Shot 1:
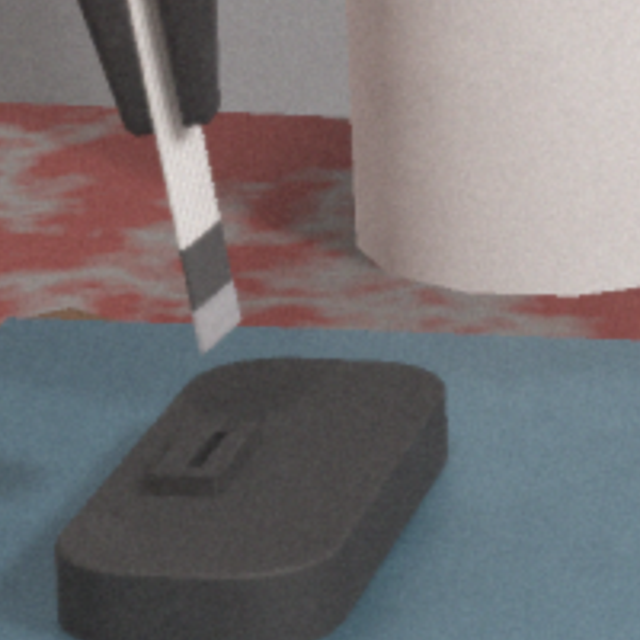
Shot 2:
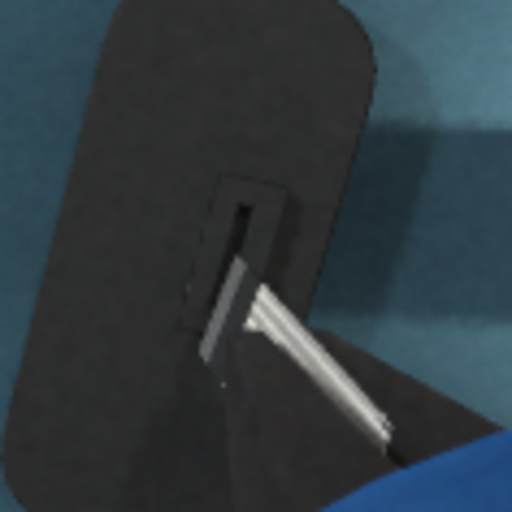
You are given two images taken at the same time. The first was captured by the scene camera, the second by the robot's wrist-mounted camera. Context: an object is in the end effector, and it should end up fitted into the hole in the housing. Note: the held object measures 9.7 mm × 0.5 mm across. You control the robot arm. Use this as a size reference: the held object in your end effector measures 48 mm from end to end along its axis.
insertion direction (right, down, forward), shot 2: [0.17, -0.21, 0.96]
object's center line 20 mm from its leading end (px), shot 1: (178, 131)
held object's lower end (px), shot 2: (219, 304)

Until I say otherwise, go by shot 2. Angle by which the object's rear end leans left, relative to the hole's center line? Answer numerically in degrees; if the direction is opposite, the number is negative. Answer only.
-9.1
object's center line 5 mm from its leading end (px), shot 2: (230, 319)

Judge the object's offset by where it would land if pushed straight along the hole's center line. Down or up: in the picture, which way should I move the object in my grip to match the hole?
up

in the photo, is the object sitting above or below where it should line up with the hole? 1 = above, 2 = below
2

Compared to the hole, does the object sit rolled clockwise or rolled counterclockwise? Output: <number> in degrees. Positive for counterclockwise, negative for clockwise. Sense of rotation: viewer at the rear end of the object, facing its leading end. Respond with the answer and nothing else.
-5.4

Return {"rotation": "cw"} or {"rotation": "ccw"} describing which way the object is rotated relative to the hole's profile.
{"rotation": "cw"}

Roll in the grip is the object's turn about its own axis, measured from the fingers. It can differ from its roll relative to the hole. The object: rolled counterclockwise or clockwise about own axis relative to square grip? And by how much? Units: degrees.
17.6° clockwise
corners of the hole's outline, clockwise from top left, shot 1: (214, 428), (228, 428), (198, 466), (183, 465)
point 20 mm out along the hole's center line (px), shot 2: (245, 304)
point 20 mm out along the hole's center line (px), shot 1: (197, 241)
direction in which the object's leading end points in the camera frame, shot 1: [0.18, 0.97, 0.17]
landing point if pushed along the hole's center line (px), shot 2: (214, 282)
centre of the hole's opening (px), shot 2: (232, 258)
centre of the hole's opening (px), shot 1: (206, 447)
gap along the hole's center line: 10 mm
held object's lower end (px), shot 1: (220, 336)
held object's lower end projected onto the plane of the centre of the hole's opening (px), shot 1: (225, 437)

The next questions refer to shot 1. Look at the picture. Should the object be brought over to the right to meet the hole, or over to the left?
left

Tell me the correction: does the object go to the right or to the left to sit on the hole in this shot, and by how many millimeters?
To the left, 2 millimeters
